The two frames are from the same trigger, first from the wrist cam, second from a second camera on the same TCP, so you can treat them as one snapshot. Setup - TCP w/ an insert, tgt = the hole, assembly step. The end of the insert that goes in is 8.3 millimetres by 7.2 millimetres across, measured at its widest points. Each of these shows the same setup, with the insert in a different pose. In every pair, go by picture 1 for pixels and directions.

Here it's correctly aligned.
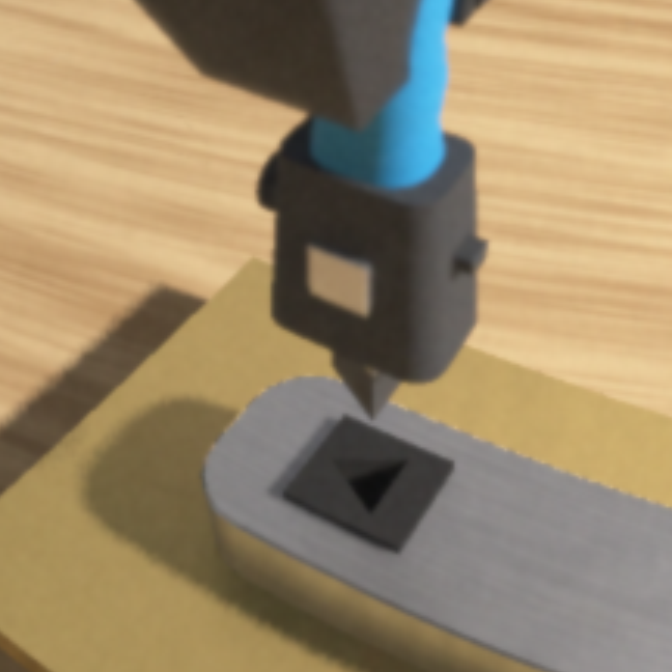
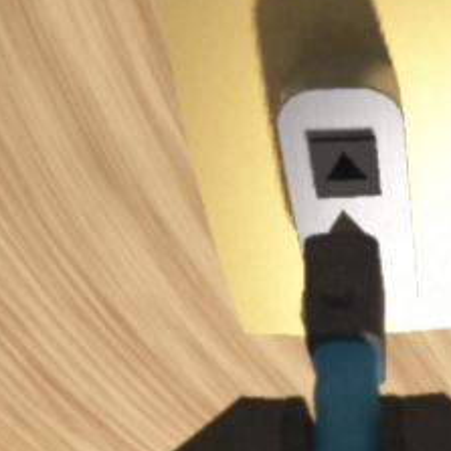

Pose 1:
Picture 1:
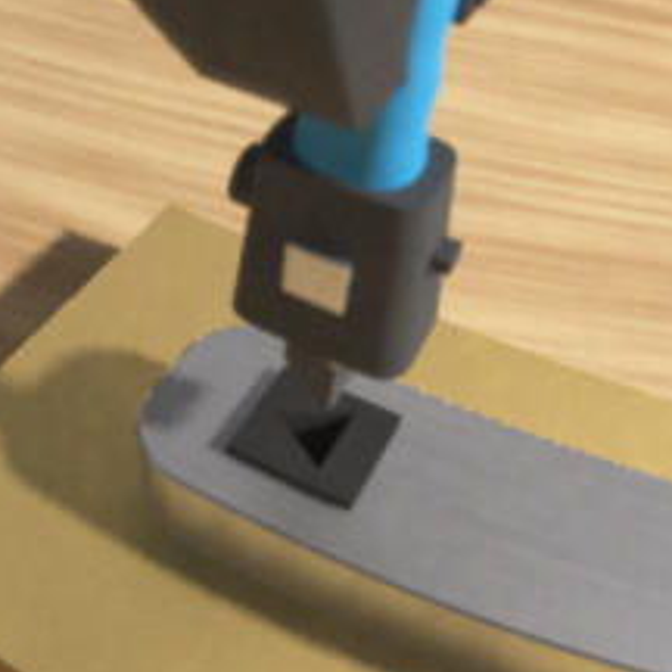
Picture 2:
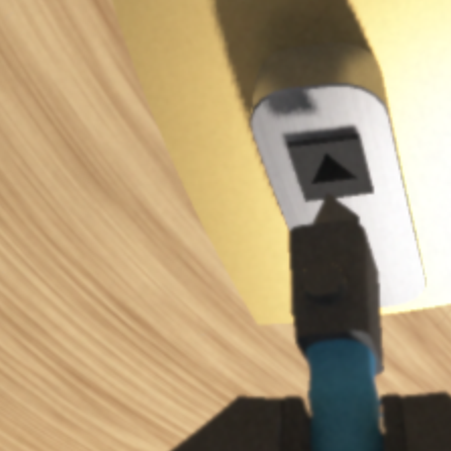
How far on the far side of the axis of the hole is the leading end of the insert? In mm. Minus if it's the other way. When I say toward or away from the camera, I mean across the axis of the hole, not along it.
0.0
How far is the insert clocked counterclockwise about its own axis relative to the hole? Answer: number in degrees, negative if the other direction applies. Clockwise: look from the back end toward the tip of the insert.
0
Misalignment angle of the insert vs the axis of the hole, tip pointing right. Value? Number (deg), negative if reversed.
0
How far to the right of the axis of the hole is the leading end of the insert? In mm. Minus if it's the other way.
-0.1
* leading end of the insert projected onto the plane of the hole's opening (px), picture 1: x=316, y=431

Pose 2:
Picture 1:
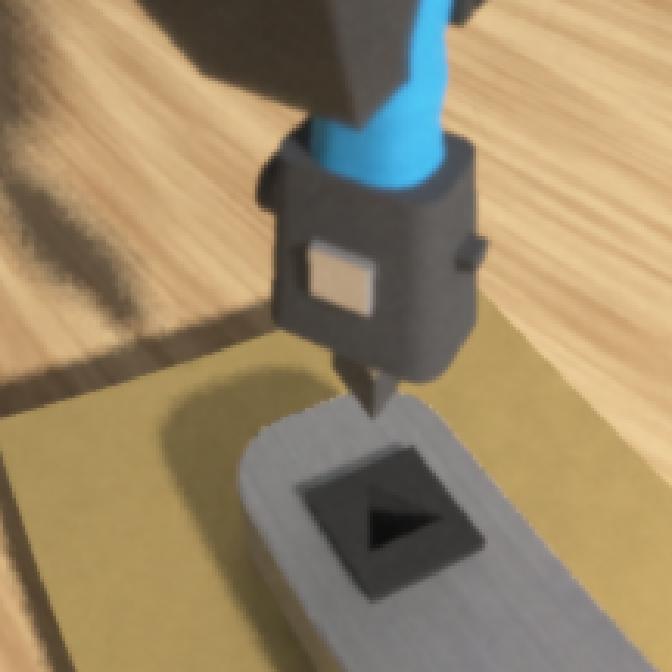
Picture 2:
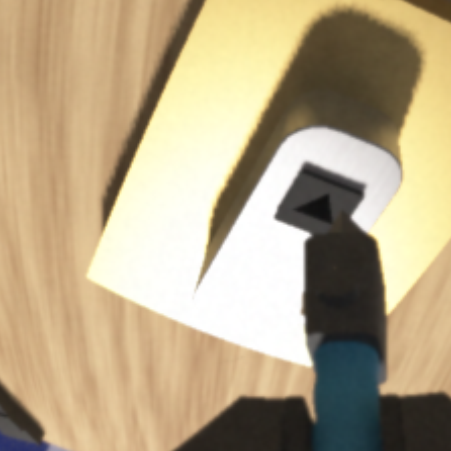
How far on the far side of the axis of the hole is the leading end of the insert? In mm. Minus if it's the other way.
8.3
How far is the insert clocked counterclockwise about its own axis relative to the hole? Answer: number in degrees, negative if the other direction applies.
32
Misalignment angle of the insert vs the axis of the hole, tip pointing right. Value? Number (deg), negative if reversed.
0
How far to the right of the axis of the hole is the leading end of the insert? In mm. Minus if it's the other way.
-2.8
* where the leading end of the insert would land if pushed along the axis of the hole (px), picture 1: x=370, y=454
